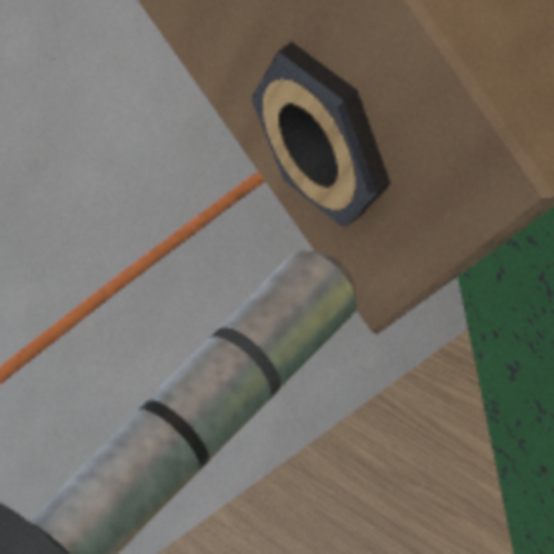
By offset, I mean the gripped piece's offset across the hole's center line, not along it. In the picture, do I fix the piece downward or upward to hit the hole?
Fix it upward in the picture.

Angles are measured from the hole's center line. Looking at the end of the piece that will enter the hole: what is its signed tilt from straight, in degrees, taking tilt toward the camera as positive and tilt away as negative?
-5°

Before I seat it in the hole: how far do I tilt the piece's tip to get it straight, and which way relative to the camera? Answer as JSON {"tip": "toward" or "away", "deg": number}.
{"tip": "toward", "deg": 5}

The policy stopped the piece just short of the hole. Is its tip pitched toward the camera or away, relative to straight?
Its tip is pitched away from the camera.

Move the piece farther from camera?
Yes

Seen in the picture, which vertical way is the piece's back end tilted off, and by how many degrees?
Down, 9°

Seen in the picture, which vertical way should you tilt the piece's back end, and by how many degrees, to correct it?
Up, 9°
